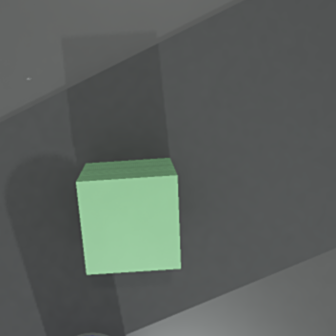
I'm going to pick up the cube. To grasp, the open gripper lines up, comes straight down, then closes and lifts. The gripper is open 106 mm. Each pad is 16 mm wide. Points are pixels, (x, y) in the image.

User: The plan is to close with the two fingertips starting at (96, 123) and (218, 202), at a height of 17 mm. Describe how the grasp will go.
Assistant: It slips out as the fingers close.
